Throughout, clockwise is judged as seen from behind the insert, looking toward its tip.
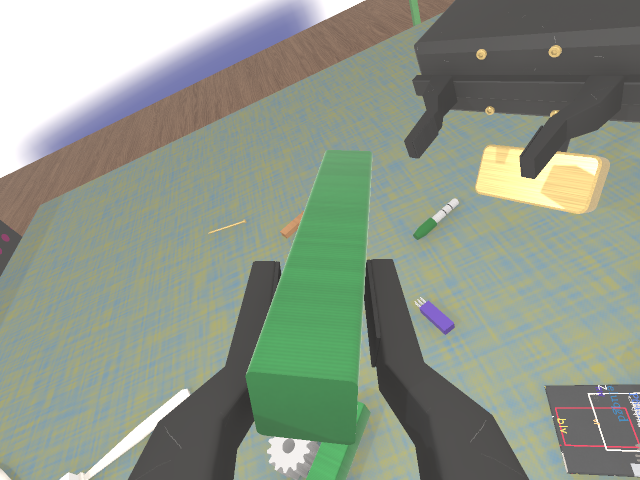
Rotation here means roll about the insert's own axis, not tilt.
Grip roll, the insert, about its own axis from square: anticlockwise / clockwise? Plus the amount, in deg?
0°
